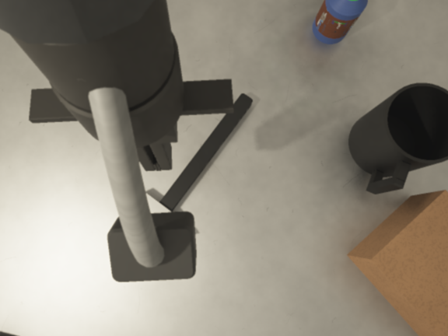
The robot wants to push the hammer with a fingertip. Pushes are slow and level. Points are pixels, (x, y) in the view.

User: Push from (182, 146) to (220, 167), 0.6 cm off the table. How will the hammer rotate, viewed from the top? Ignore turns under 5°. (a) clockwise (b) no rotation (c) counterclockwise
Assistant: a
